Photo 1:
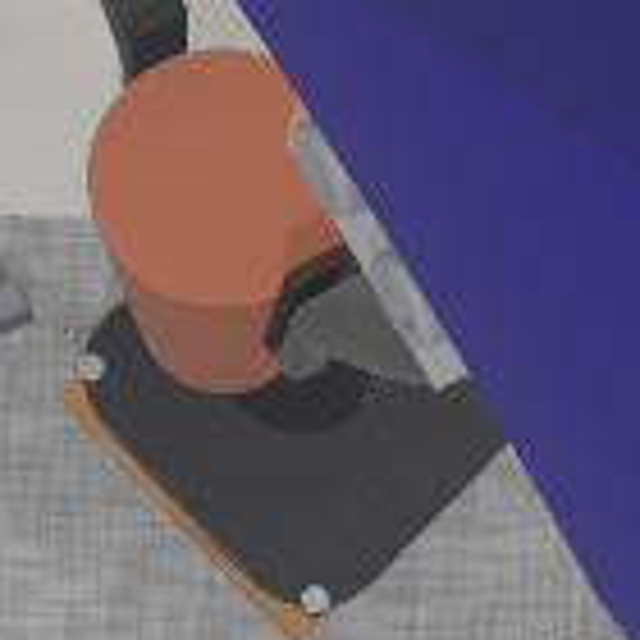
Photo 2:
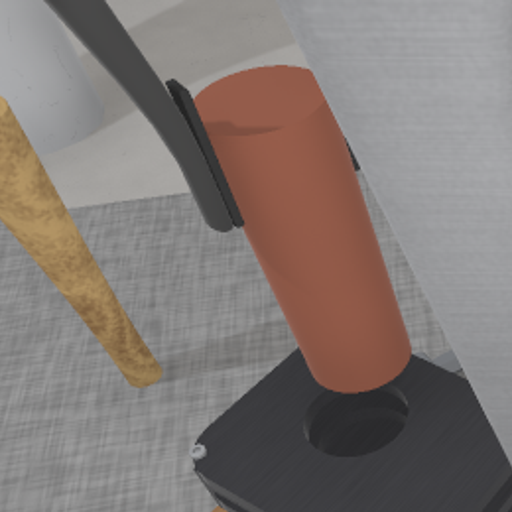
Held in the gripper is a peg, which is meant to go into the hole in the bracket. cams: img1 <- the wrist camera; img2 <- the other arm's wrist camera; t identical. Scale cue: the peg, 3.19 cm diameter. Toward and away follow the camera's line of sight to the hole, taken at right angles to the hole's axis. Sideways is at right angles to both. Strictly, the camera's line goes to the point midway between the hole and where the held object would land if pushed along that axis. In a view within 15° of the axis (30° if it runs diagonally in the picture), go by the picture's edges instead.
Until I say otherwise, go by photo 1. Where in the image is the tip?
(224, 307)

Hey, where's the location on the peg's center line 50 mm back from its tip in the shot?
(223, 241)

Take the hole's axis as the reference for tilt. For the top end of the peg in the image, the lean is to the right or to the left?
left

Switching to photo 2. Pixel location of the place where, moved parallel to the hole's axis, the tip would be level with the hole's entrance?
(369, 379)

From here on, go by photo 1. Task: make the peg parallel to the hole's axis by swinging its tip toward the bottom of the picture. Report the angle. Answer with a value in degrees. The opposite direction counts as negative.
1.8

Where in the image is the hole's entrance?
(301, 347)

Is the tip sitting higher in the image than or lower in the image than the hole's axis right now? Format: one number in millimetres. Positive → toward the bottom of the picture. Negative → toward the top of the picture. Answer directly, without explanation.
-5.7

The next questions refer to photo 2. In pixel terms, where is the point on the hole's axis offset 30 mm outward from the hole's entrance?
(329, 348)

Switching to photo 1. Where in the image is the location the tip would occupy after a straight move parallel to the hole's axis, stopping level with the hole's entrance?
(223, 319)

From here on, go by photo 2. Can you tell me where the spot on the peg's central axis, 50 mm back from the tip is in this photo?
(307, 221)

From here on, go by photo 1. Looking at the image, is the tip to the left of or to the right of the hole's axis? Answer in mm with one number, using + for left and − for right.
14.9

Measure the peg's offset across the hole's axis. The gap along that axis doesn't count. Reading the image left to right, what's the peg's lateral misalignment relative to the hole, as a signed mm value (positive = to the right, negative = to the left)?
-14.9 mm

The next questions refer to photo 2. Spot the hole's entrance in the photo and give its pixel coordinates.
(356, 416)

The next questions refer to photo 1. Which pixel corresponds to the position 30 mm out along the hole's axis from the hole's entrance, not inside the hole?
(317, 314)

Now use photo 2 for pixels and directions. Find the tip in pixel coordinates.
(361, 355)

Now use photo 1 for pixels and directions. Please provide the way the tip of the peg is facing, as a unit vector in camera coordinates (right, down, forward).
[0.07, 0.14, 0.99]
